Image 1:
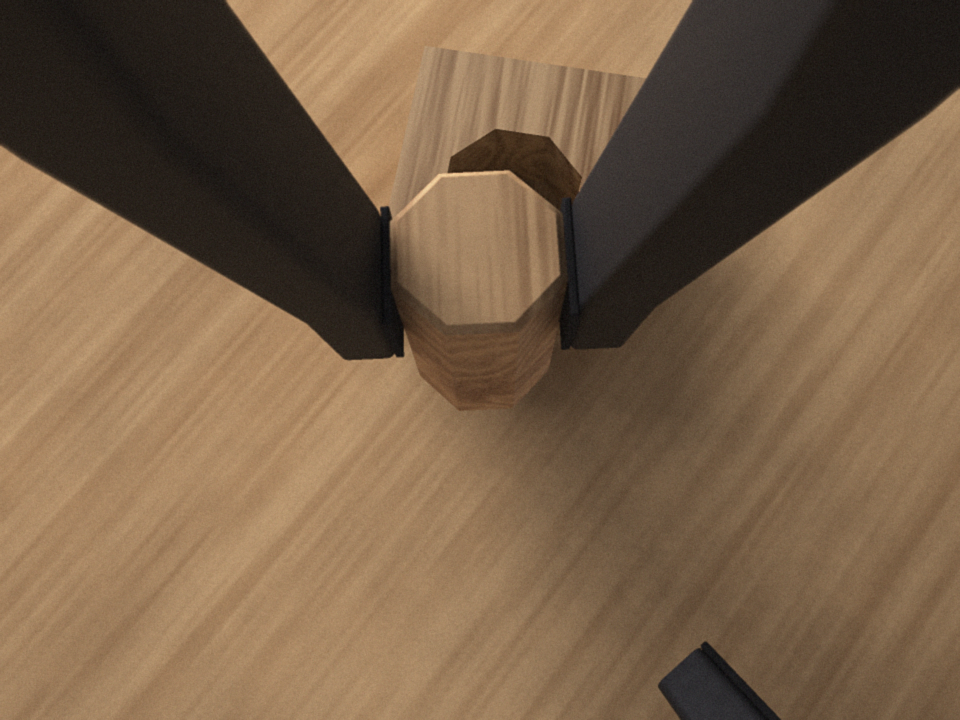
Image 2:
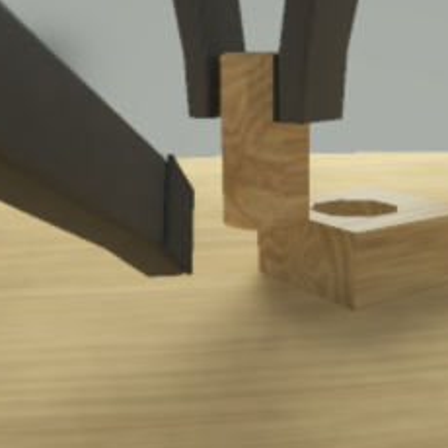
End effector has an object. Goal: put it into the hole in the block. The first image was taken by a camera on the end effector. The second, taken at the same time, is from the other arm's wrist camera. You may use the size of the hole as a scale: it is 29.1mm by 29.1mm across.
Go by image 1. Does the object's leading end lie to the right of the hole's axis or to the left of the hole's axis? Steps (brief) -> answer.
Bottom at (483, 349), hole at (511, 191)
Gap along the axis ≈ 0.3 mm
Pushed straight in, it lands at (483, 349)
Its miss has a component of 25.1 px left
Scale that way ≈ 4.73 px/mm
Offset = 25.1 / 4.73 = 5.3 mm
Answer: Left
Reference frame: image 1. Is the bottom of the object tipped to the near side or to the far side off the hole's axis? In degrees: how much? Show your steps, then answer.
If it were straight, the object would be seen about 16° from end-on
It's seen about 17° from end-on
Its top leans 17 - 16 = 1° to the far side, so its bottom points to the near side
Answer: 1° to the near side
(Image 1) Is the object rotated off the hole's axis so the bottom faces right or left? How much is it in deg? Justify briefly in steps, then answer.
Bottom at (483, 349)
50 mm back along its center line: (477, 251)
If it were straight, that would be at (480, 254)
The difference has a component of 2.4 px left
At about 6.71 px/mm, that's 2.4 / 6.71 = 0.4 mm
Its top leans asin(0.4 / 50) = 0° that way
Answer: 0°
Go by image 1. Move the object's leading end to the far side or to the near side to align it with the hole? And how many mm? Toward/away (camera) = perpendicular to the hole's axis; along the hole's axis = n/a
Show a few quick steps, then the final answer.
Image 1: bottom at (483, 349), hole at (511, 191)
Image 2: bottom at (266, 221), hole at (354, 207)
Let g be the gap along the axis, d the offset away from image 1's camera, and s the offset to the right in image 1
s ≈ -5.3 mm
In image 1 it looks -32.0 mm out along the axis: 0.45 g + 0.89 d + 0.03 s = -32.0
In image 2 it looks -4.6 mm out along the axis: 0.98 g + 0.16 d - 0.13 s = -4.6
Solving: g = 0.5 mm, d = -36.0 mm
Answer: 36.0 mm to the far side
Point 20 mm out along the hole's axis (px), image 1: (513, 144)
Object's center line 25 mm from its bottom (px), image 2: (265, 141)
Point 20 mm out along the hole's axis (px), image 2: (355, 149)
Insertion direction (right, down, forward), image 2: [-0.01, 0.96, 0.29]
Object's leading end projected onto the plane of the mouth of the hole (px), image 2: (266, 222)
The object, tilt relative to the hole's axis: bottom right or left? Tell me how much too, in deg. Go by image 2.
0°
